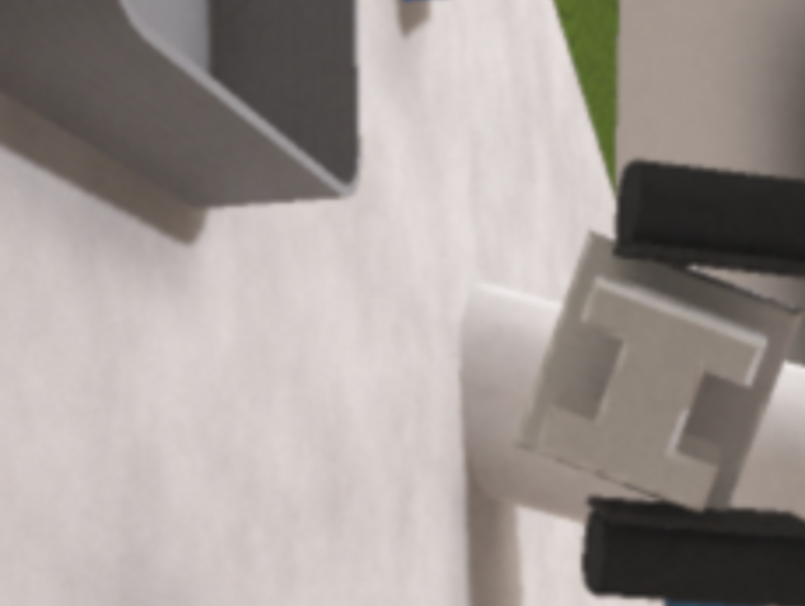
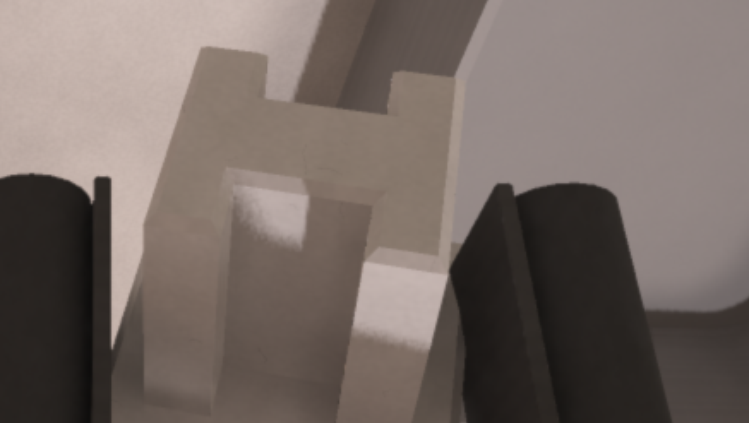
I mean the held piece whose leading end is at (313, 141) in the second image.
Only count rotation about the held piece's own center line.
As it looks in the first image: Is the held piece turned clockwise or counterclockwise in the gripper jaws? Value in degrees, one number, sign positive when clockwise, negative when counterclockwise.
+15
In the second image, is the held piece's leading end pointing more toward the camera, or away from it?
Toward
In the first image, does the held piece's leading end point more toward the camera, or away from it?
Toward
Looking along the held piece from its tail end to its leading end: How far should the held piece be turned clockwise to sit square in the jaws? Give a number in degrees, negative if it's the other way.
+15
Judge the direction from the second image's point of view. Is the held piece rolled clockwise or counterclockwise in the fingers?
Clockwise
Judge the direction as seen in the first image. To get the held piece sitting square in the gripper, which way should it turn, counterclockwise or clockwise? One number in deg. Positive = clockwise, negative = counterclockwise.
-15
